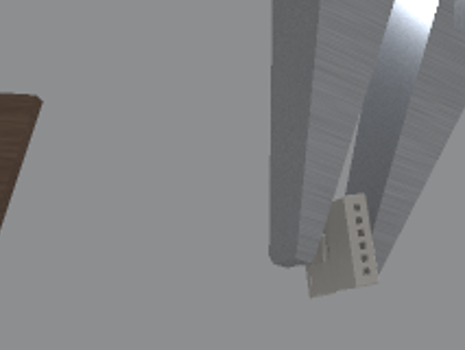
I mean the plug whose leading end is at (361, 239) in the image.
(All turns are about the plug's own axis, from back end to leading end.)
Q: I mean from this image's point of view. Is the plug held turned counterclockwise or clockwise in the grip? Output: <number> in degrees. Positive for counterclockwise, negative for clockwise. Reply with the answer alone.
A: 24
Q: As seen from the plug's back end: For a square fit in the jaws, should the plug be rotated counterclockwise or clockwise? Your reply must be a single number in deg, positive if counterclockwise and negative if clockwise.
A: 24
